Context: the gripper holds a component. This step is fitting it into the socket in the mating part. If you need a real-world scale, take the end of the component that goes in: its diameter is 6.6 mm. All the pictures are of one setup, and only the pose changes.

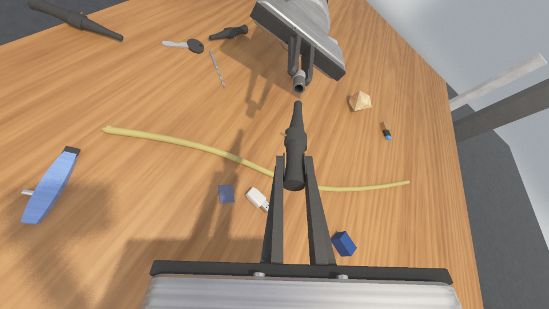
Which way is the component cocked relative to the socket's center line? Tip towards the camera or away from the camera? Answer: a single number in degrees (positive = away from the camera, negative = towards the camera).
-2.2
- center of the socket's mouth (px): x=298, y=88
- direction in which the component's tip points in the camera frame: [0.10, -0.79, 0.61]

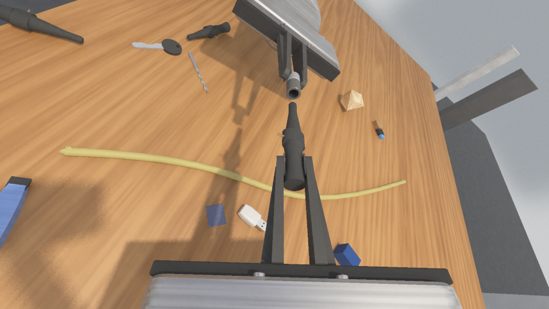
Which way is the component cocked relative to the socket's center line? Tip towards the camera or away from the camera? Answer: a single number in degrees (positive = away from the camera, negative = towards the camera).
0.0
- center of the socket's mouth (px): x=293, y=93
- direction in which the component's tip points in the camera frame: [0.04, -0.77, 0.63]

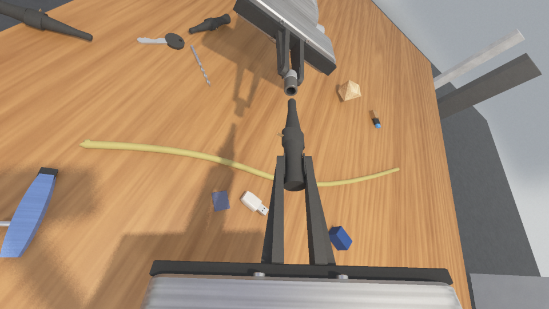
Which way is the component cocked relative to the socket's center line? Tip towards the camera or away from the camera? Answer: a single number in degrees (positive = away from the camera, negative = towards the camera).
0.0
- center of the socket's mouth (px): x=290, y=91
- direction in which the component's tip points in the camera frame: [0.03, -0.81, 0.58]

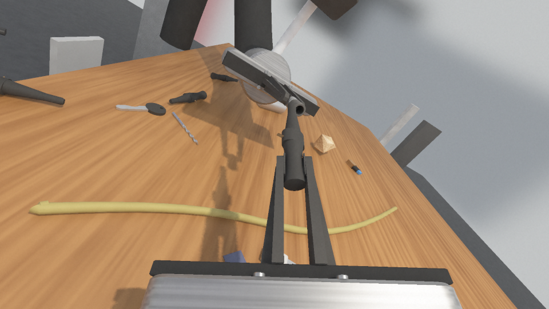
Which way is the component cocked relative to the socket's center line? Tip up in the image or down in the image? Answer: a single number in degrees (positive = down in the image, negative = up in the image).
-20.8
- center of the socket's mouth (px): x=299, y=110
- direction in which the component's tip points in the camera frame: [0.03, -0.77, 0.64]

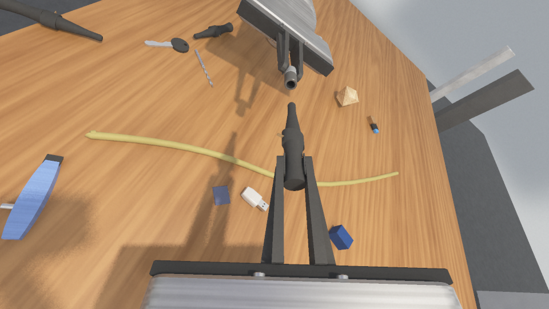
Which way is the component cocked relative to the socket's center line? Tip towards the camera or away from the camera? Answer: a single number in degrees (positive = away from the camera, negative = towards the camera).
0.0
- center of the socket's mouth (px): x=290, y=84
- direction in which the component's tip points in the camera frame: [0.03, -0.77, 0.64]

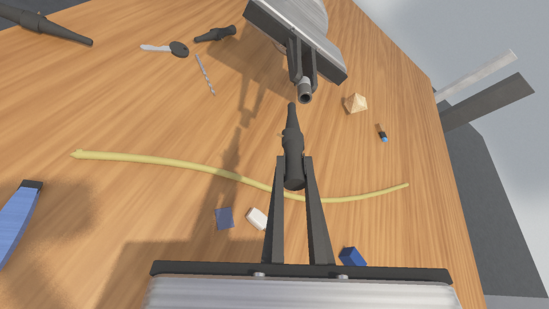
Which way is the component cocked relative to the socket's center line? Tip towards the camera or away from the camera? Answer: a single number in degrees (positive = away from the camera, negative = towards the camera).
0.0
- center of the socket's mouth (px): x=305, y=98
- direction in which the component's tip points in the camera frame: [0.03, -0.77, 0.64]

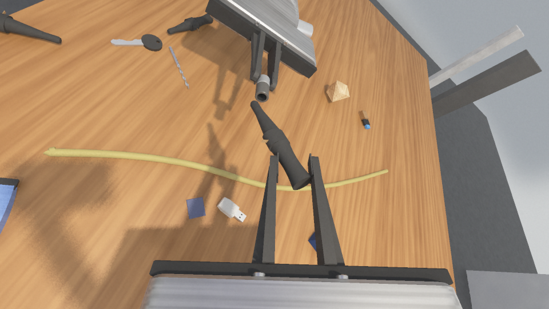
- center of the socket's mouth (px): x=261, y=97
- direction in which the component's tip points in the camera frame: [-0.44, -0.76, 0.49]

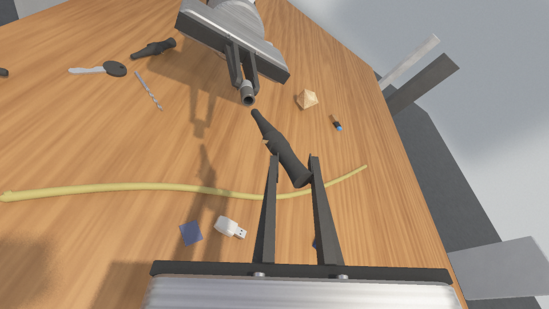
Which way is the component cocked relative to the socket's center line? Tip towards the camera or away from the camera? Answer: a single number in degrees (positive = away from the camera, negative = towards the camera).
0.1
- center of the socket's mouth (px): x=248, y=100
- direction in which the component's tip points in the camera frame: [-0.44, -0.66, 0.60]
